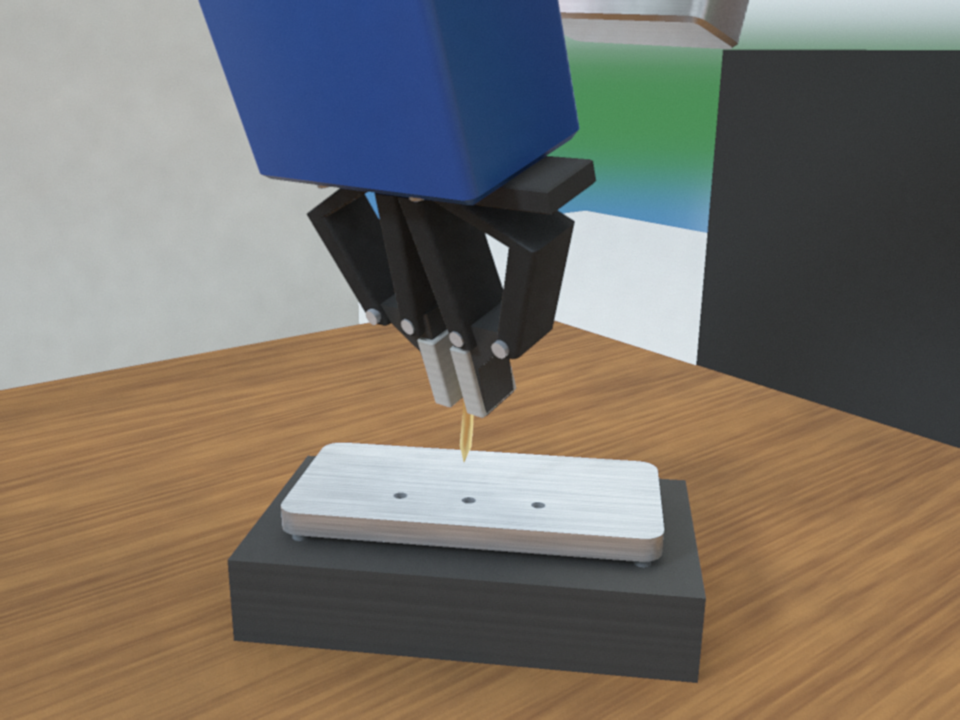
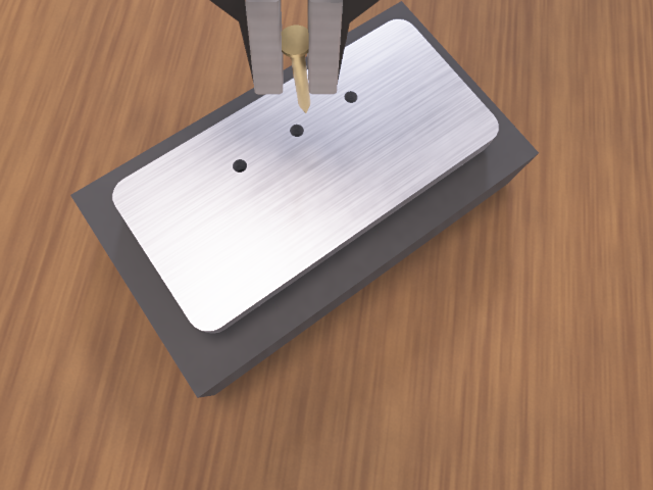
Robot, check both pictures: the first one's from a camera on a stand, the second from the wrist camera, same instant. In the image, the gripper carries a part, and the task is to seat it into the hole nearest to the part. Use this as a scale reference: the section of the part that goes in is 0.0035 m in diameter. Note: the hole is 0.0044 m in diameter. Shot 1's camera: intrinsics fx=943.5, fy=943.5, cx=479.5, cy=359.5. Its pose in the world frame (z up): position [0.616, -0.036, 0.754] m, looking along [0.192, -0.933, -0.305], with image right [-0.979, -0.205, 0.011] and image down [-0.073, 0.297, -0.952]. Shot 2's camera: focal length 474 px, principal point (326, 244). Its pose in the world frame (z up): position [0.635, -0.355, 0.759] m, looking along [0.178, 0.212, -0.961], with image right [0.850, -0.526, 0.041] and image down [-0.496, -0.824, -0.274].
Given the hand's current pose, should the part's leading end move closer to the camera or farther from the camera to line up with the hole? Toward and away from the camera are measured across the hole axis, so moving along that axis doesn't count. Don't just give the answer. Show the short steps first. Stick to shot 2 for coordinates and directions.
Shot 2: tip at (305, 112), hole at (296, 130)
Shot 1: tip at (464, 461), hole at (468, 500)
Let g be the gap along the axis, d the offset away from shot 2's camera, and s the offset to the right in shot 2
s ≈ 2.8 mm
In shot 2 it looks 4.9 mm out along the axis: 0.49 g + 0.87 d - 0.02 s = 4.9
In shot 1 it looks 11.5 mm out along the axis: 0.9 g - 0.33 d + 0.3 s = 11.5
Solving: g = 11.5 mm, d = -0.8 mm
Answer: farther
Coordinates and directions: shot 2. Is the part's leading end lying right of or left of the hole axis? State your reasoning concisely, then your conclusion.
Tip at (305, 112), hole at (296, 130)
Gap along the axis ≈ 11.6 mm
Pushed straight in, it lands at (305, 132)
Its miss has a component of 9.0 px right
Scale that way ≈ 3.2 px/mm
Offset = 9.0 / 3.2 = 2.8 mm
Answer: right
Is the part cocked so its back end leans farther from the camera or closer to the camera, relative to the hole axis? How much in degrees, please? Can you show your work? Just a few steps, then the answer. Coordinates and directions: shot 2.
If it were straight, the part would be seen about 31° from end-on
It's seen about 30° from end-on
Its back end leans 31 - 30 = 1° closer to the camera, so its tip points farther from the camera
Answer: closer, 1 degree
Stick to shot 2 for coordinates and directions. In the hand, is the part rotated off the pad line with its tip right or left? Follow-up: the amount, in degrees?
right, 5 degrees
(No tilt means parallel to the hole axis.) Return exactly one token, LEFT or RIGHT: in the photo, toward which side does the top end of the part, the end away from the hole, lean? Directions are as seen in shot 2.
LEFT
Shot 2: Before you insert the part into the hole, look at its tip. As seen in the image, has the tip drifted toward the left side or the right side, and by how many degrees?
The right side, 4 degrees
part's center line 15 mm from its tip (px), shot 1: (468, 416)
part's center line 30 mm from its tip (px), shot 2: (296, 45)
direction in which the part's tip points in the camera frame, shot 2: [0.03, 0.24, 0.97]
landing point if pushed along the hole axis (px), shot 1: (463, 496)
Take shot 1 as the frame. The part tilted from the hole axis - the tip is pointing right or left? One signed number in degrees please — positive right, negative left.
-4
